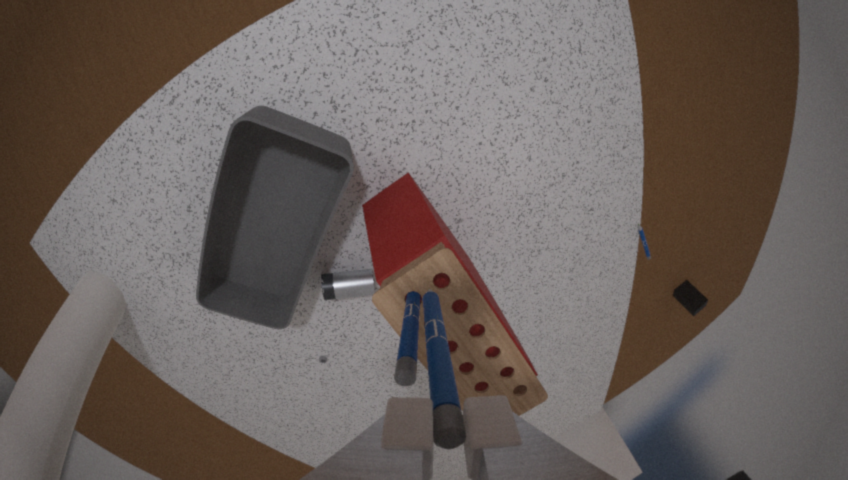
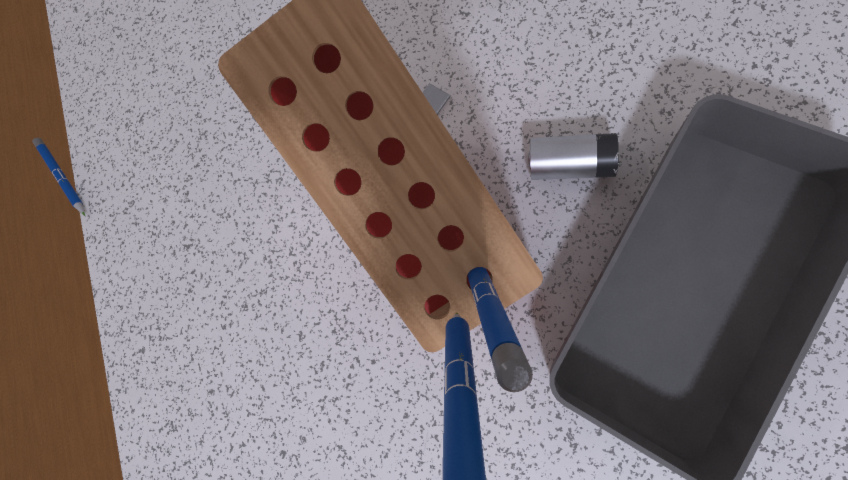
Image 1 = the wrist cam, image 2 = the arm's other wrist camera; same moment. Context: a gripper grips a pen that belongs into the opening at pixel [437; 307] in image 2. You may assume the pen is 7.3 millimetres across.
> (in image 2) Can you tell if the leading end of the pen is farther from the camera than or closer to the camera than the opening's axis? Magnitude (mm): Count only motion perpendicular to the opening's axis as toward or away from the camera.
closer, 0.3 mm

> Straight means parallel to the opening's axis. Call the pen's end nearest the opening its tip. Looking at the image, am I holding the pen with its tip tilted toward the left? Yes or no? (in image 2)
No

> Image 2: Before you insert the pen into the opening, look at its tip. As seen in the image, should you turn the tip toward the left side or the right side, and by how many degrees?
The left side, 2 degrees

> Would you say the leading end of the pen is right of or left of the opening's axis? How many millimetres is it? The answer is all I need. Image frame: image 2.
right, 6.4 mm

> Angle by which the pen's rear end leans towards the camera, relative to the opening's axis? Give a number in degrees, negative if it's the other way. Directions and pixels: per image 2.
0
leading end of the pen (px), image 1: [429, 288]
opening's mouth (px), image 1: [441, 281]
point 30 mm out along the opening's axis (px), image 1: [444, 303]
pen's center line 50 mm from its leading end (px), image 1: [436, 337]
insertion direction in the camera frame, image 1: [0.01, -0.20, 0.98]
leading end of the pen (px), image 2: [456, 313]
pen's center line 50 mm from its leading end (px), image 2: [460, 387]
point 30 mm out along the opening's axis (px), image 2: [438, 341]
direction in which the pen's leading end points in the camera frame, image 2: [0.05, -0.19, 0.98]
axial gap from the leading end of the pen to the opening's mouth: 9.2 mm
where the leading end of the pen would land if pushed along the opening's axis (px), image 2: [455, 304]
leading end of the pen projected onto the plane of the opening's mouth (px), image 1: [429, 282]

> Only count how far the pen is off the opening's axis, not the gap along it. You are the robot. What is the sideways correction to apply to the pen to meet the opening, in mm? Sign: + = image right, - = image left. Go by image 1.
+6.4 mm

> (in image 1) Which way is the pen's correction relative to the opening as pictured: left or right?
Right
